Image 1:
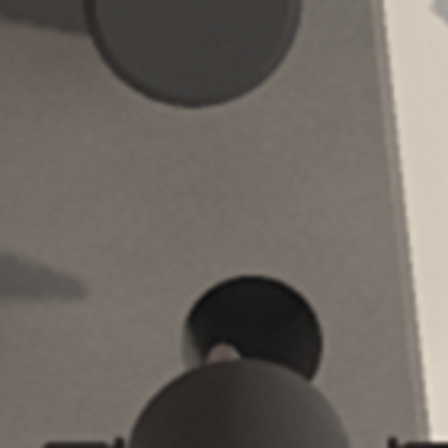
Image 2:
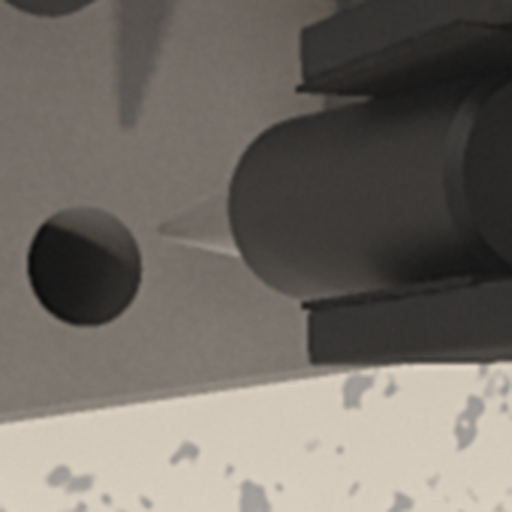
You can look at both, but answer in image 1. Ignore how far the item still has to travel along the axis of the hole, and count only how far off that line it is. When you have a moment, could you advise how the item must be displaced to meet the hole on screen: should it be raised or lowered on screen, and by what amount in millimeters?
Lowered, 3.0 mm
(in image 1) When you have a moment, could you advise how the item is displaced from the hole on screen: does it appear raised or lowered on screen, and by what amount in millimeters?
Raised, 3.0 mm
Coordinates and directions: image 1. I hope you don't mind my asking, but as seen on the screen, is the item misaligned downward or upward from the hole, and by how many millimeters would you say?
Upward, 3.0 mm
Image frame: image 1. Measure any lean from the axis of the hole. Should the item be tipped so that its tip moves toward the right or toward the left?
Its tip should move toward the right.
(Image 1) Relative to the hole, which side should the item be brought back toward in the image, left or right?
Right
